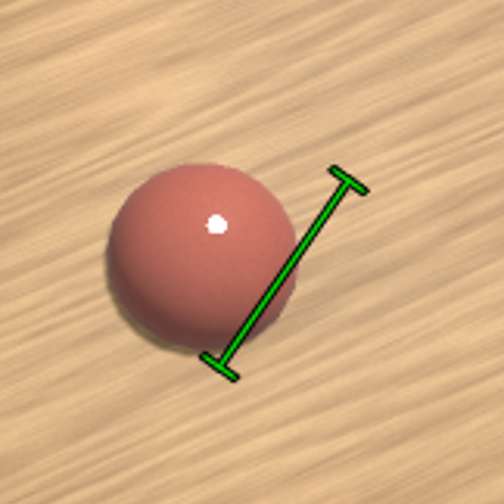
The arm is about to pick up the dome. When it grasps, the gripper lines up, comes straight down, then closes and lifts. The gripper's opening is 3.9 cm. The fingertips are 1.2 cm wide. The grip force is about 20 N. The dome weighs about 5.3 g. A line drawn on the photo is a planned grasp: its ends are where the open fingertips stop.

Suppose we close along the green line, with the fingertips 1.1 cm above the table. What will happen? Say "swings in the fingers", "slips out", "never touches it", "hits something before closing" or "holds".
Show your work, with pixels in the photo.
Open fingertips: (219, 367) and (348, 180)
Way in: clear.
The fingers overlap it by 0.4 cm from their tips.
They meet a corner or a slope.
That's too steep for friction to hold.
Answer: slips out
